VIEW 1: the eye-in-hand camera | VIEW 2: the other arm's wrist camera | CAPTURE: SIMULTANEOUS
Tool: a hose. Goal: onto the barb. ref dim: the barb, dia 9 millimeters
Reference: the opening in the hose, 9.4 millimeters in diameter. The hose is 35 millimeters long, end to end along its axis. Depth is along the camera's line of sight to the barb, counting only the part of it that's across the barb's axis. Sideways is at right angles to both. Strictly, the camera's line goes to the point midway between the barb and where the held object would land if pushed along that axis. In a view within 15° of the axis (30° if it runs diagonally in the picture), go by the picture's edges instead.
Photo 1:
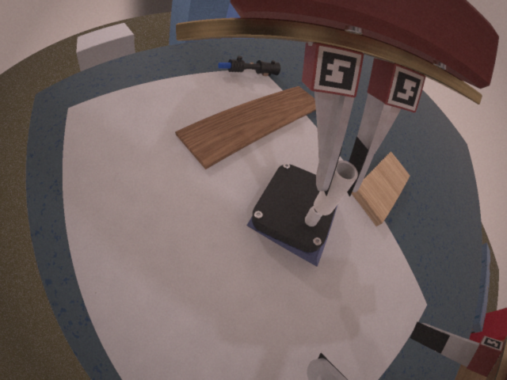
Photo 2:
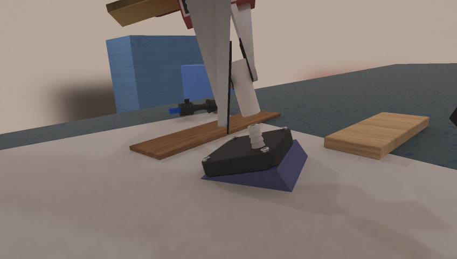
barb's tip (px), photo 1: (317, 209)
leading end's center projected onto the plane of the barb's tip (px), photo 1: (319, 212)
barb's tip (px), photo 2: (252, 125)
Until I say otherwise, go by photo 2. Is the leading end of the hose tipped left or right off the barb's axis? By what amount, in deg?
right, 1°
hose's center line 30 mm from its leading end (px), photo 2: (238, 68)
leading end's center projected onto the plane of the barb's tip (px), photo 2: (254, 125)
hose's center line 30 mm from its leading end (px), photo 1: (342, 176)
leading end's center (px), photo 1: (323, 206)
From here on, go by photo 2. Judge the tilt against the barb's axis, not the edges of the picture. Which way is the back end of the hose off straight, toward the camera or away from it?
Toward the camera, by 5°.
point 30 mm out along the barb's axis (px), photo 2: (240, 80)
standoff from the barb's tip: 7.9 mm
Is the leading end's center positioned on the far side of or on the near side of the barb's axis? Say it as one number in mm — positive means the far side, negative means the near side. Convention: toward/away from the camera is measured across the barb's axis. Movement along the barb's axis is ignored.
-2.3
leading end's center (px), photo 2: (251, 113)
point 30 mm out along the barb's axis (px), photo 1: (334, 179)
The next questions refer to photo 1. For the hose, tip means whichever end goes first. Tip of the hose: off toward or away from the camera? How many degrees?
Away, 5°
